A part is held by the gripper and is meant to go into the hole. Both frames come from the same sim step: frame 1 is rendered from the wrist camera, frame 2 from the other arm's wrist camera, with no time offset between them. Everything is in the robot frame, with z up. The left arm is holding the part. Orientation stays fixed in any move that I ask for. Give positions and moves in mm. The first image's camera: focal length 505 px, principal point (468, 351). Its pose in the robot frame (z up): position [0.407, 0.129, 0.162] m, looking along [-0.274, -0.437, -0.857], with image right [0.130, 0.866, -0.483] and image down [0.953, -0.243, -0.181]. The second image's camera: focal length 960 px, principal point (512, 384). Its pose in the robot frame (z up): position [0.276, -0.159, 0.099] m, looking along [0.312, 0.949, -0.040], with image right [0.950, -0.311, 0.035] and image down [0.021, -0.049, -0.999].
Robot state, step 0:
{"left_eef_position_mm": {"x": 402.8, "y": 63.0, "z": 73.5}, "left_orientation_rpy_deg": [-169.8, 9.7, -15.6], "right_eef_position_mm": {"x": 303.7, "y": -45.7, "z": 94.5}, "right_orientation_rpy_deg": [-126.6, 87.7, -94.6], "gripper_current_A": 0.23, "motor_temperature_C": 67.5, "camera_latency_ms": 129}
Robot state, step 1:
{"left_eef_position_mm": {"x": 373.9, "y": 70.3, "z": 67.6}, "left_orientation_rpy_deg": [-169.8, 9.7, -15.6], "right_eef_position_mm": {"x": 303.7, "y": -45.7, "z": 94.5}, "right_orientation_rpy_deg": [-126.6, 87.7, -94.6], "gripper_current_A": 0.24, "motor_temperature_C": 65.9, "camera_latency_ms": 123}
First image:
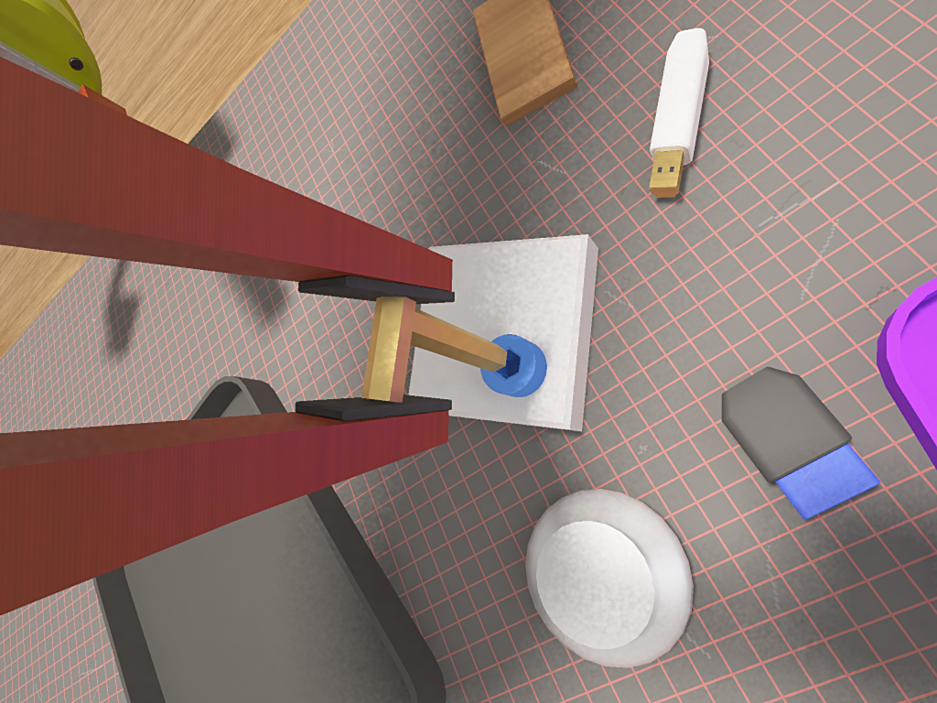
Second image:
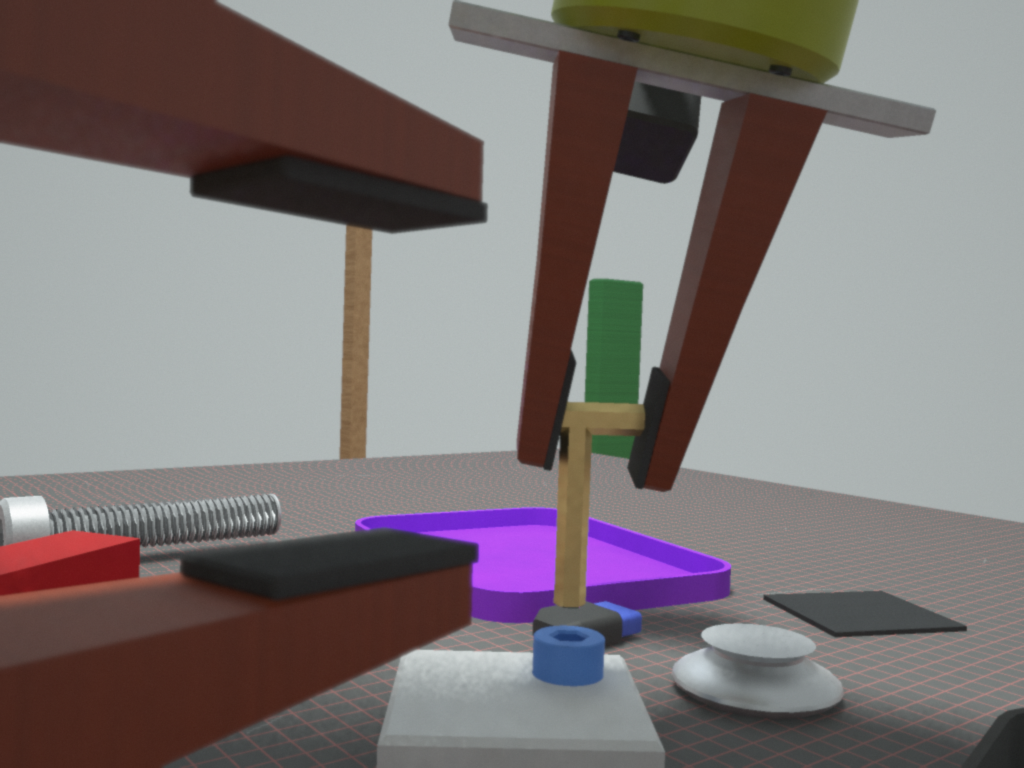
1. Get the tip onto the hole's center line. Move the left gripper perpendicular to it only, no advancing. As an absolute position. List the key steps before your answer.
Now at {"x": 373.9, "y": 70.3, "z": 67.6}
Move by {"x": 0.1, "y": -0.3, "z": 0.0}
x: 373.9 + 0.1 = 374.0
y: 70.3 - 0.3 = 70.0
z: 67.6 + 0.0 = 67.6
Final answer: {"x": 374.0, "y": 70.0, "z": 67.6}
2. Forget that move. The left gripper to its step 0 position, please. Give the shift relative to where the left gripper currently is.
{"x": 28.9, "y": -7.3, "z": 5.9}
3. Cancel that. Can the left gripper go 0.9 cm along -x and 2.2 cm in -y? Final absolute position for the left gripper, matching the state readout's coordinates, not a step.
{"x": 364.9, "y": 48.3, "z": 67.6}
